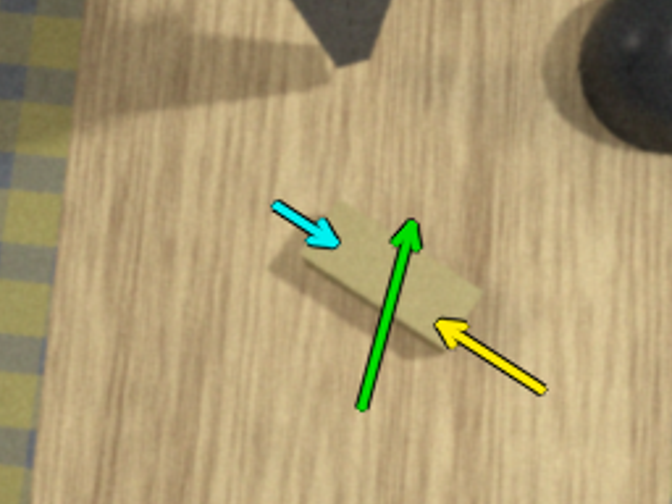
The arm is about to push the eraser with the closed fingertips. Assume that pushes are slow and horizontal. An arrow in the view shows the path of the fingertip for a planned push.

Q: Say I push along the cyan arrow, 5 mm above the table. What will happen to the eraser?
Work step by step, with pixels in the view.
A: The push goes from (276, 205) to (333, 242).
In the view, it goes mostly right.
The center of mass is at (391, 278).
The push's line passes through the center of mass.
Pushing right, through the center of mass, slides it with almost no turn.
Answer: It slides along with almost no turn.
